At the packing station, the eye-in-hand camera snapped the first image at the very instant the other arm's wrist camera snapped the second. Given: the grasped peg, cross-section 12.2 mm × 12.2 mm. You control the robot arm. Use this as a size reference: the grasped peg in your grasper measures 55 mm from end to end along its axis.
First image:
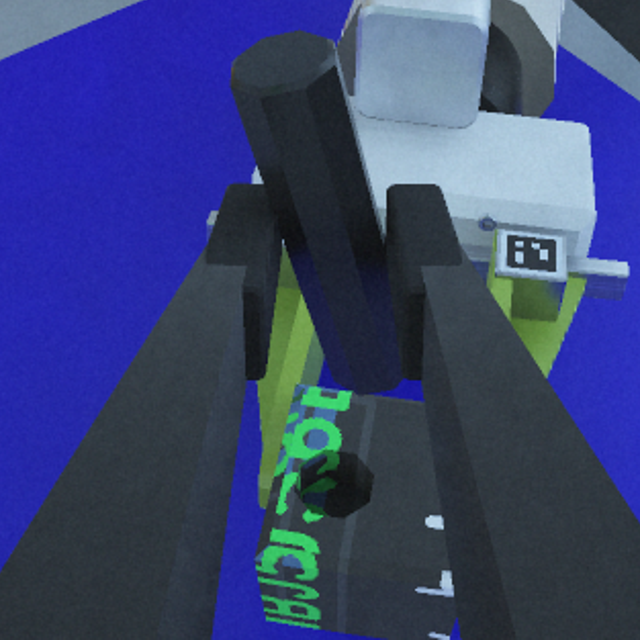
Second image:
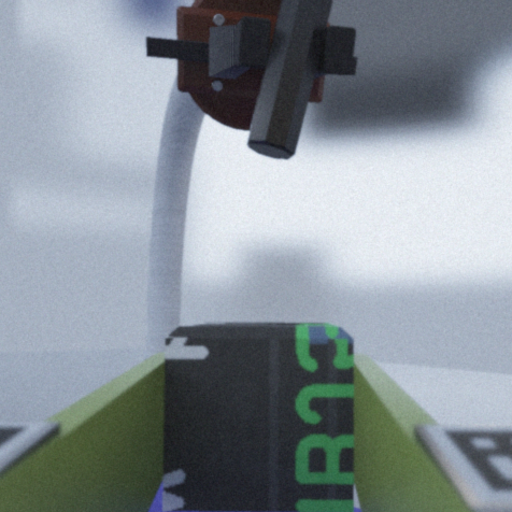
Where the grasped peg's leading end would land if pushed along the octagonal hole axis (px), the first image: (366, 495)
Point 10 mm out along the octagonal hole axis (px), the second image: (294, 283)
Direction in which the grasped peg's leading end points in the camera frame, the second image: [-0.24, 0.97, 0.01]
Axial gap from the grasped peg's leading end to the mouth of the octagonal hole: 4.35 cm

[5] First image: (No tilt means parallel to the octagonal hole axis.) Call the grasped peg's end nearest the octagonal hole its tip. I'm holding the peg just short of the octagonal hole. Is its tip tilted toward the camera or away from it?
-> Toward the camera.

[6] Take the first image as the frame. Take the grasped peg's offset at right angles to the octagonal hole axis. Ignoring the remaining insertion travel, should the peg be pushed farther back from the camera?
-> Yes.
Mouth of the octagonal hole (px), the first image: (334, 483)

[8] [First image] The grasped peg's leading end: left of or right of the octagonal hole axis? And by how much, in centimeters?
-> Right, 0.60 cm

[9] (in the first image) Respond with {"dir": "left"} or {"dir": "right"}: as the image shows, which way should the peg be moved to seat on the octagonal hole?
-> {"dir": "left"}
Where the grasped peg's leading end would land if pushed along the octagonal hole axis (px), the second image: (268, 323)
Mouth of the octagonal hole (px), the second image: (293, 323)
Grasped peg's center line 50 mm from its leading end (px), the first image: (290, 90)
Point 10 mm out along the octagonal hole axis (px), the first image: (334, 457)
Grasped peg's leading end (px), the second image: (269, 152)
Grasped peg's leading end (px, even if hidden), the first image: (374, 363)
